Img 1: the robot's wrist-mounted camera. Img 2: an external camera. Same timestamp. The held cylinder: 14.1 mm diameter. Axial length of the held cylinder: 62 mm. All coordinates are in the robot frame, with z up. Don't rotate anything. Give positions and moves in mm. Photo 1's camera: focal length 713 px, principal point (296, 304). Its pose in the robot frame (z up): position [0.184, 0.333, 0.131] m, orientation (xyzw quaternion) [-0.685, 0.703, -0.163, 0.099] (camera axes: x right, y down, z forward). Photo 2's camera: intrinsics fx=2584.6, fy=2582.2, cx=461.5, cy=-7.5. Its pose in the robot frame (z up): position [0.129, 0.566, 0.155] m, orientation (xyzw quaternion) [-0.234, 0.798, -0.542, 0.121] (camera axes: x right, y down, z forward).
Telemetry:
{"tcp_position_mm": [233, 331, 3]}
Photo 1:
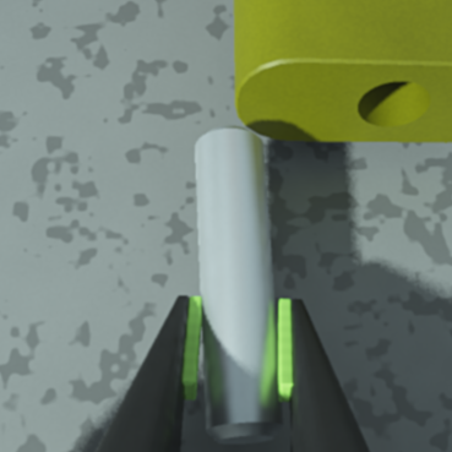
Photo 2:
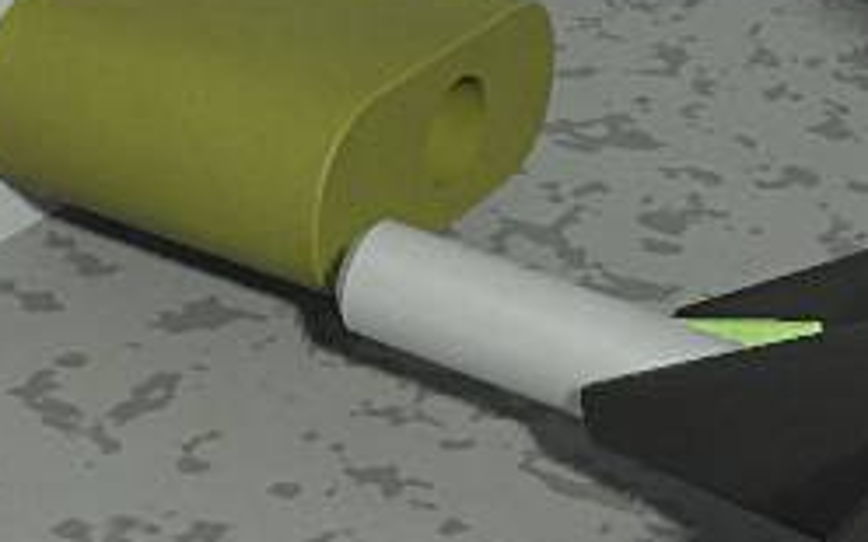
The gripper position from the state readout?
[233, 331, 3]
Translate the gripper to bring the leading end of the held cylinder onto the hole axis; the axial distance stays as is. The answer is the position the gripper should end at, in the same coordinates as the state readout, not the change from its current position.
[233, 296, 6]
